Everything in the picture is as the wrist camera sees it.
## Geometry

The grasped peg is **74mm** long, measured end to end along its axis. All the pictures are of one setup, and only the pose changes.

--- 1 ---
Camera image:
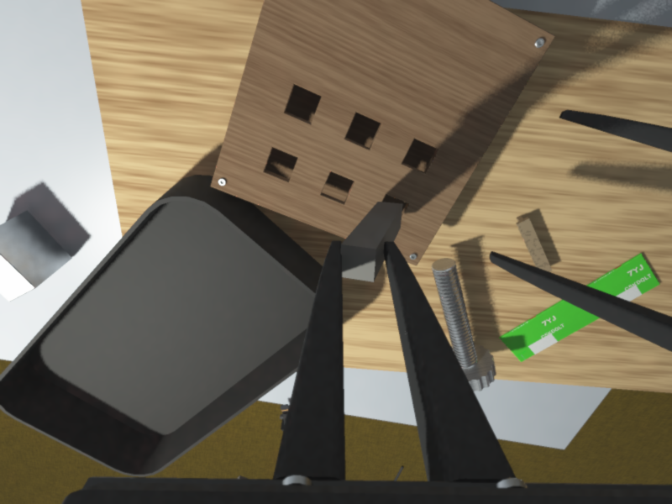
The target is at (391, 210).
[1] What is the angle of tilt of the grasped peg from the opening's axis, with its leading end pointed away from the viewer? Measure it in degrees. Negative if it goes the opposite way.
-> +12
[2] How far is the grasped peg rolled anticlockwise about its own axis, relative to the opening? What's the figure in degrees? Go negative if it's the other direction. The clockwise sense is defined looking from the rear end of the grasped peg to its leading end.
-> +22
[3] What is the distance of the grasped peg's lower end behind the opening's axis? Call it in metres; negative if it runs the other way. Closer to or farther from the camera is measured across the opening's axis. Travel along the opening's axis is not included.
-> -0.001
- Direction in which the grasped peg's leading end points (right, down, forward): [0.29, -0.34, 0.90]

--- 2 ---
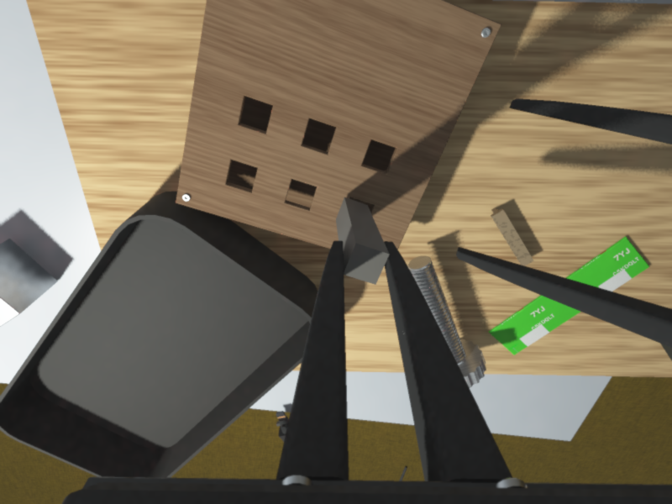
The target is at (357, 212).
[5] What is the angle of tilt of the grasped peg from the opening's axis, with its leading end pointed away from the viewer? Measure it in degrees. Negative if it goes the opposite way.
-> +6
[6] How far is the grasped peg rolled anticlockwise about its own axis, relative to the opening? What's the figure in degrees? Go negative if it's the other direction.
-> -2
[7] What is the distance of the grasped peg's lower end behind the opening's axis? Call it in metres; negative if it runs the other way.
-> -0.002
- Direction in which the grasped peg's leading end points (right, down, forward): [-0.04, -0.36, 0.93]

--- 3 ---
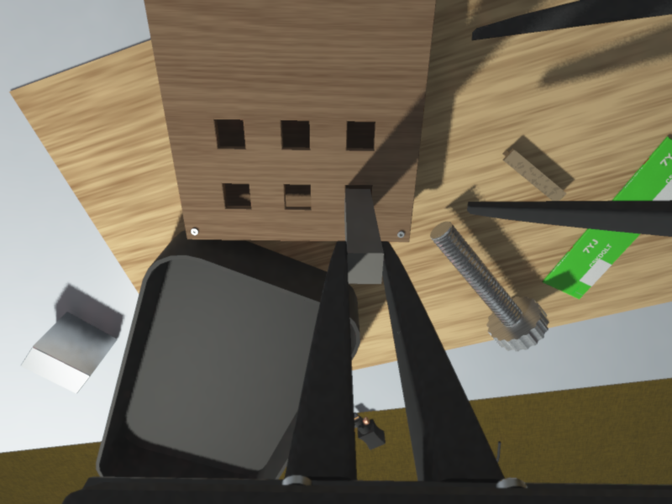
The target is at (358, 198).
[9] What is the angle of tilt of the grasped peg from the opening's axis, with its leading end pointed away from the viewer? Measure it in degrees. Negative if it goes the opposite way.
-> 0
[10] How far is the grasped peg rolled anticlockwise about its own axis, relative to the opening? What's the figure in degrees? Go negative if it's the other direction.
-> 0
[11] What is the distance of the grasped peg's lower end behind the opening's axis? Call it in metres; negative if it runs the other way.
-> +0.001
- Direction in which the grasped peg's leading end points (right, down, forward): [0.01, -0.47, 0.88]

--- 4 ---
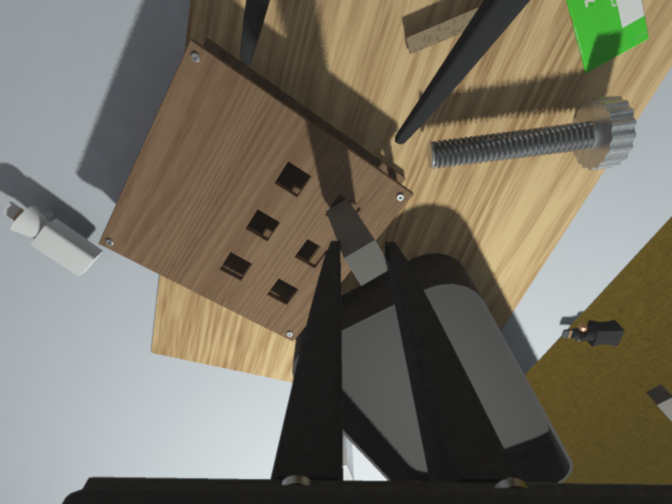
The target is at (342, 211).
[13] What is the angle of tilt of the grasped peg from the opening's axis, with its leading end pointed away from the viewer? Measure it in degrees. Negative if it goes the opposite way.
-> +8
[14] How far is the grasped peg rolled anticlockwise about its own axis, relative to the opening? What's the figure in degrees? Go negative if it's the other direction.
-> -26
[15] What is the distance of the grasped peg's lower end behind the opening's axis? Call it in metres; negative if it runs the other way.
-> 0.000
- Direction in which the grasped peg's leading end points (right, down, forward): [-0.12, -0.34, 0.93]

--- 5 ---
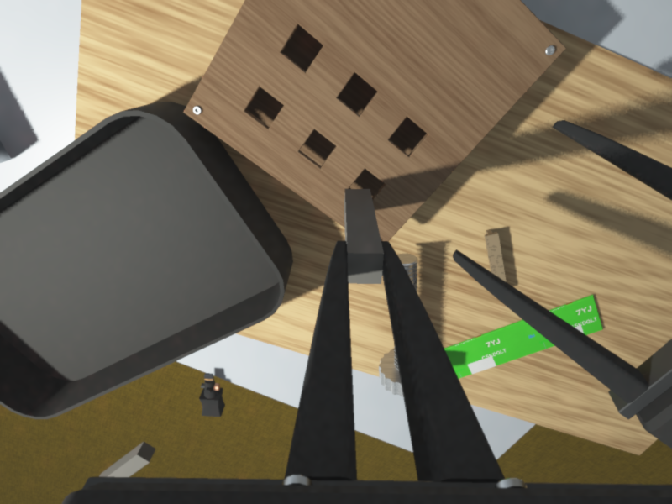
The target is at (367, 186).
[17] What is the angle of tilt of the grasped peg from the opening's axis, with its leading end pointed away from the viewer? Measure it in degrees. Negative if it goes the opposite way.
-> -1
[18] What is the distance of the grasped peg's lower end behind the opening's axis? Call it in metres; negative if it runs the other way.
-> +0.007
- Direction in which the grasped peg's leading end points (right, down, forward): [0.01, -0.47, 0.88]

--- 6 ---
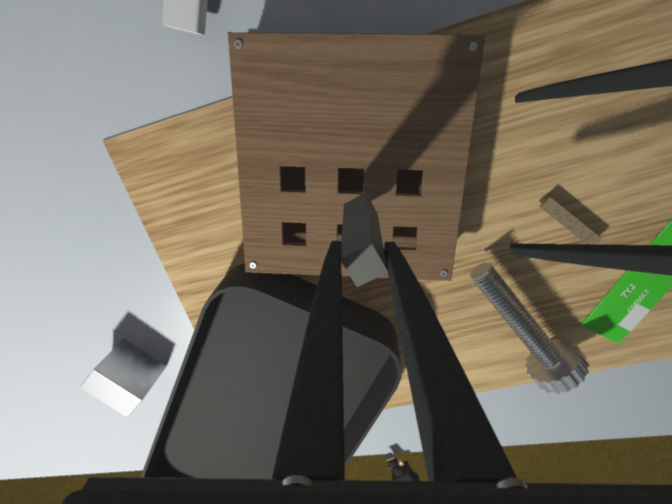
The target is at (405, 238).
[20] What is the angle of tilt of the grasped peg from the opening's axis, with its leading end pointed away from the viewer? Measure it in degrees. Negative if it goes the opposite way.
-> -2
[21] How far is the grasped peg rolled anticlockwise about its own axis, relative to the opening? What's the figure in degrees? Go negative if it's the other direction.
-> +31
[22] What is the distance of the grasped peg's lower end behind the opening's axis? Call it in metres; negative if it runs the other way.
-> -0.026
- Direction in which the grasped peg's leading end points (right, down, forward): [0.04, -0.40, 0.91]

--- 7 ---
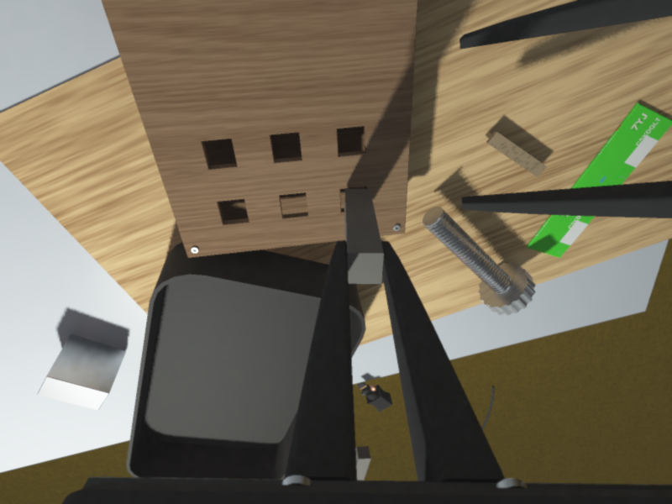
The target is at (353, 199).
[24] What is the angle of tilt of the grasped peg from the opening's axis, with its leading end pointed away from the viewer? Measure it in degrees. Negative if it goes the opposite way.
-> +9
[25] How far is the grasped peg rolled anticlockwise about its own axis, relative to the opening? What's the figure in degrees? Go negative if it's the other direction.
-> -4
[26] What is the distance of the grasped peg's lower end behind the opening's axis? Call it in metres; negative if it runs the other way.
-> -0.001
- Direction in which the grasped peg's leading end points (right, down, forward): [0.01, -0.47, 0.88]

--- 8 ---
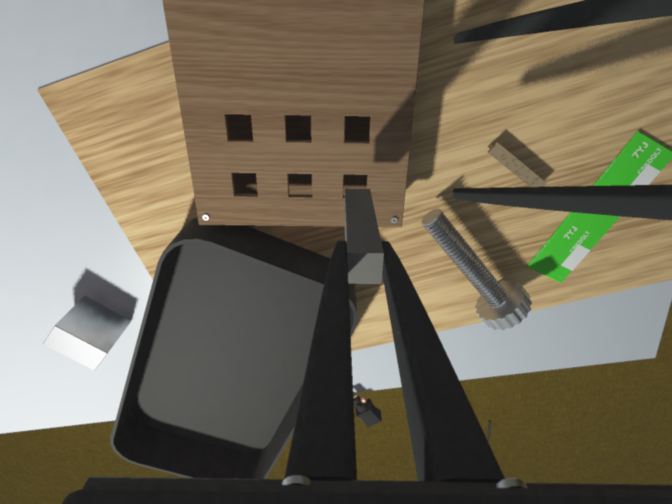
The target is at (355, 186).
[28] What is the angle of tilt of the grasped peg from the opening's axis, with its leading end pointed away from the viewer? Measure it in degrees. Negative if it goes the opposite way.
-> 0
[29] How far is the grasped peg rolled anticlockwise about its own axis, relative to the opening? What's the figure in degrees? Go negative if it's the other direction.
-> 0
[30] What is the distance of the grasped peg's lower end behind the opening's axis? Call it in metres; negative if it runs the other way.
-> 0.000
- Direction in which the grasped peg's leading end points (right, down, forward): [0.01, -0.47, 0.88]
